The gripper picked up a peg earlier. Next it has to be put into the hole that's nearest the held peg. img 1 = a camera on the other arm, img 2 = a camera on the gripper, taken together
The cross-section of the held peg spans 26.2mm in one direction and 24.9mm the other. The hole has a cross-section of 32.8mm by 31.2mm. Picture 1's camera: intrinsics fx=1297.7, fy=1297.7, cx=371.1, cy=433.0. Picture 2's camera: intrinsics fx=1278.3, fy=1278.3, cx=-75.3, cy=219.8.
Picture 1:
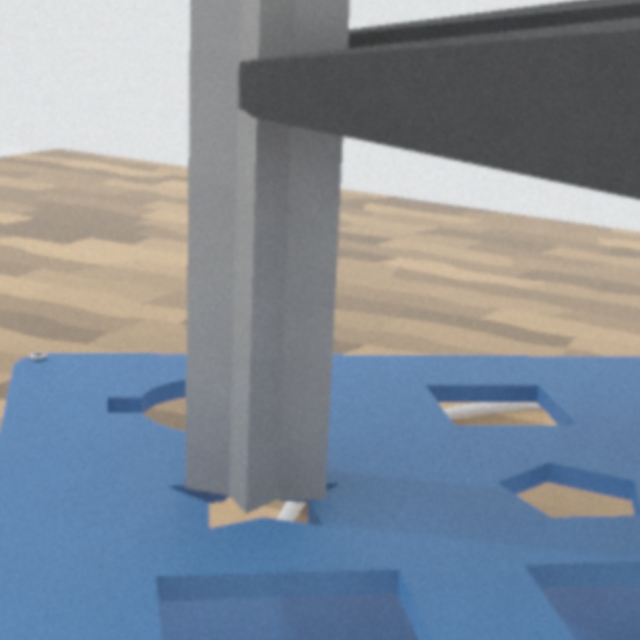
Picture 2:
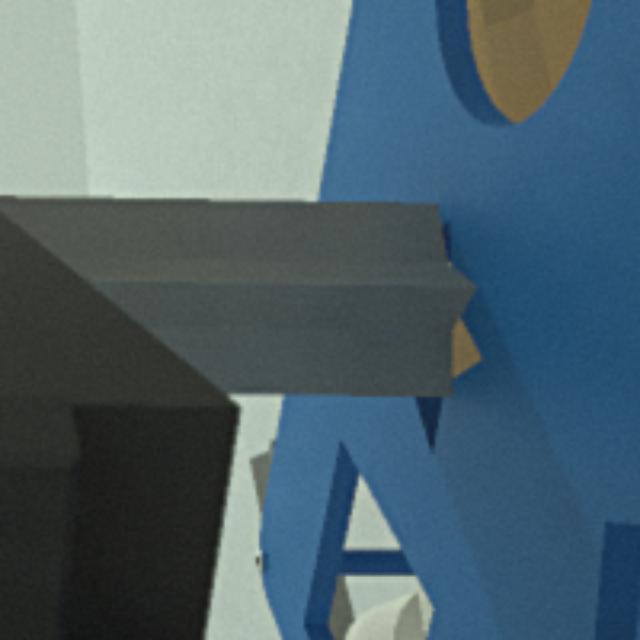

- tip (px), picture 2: x=431, y=303
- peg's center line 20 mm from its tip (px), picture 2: x=286, y=301
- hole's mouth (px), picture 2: x=424, y=329
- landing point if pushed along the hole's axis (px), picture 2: x=433, y=303
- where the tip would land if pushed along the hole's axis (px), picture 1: x=258, y=486
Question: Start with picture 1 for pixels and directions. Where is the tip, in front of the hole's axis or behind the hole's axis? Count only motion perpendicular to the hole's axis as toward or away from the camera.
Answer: behind
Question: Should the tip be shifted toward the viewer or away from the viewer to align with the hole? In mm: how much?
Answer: toward, 4.7 mm
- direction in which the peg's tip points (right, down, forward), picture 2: [1.00, 0.02, 0.03]
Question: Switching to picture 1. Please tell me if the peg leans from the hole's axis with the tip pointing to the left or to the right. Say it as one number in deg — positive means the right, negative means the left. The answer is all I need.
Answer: 0
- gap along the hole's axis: 0.2 mm
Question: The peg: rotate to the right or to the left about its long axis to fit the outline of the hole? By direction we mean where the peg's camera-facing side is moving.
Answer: left
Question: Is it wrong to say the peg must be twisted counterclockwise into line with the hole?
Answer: Yes
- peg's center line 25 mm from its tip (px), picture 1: x=262, y=357
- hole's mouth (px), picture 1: x=257, y=496
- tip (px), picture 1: x=258, y=485
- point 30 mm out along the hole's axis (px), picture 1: x=263, y=339
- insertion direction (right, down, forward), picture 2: [1.00, 0.02, 0.03]
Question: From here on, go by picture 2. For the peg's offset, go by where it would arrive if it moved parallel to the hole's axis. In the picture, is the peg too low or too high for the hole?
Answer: It's too high in the picture.
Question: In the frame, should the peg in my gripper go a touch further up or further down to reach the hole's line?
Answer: down
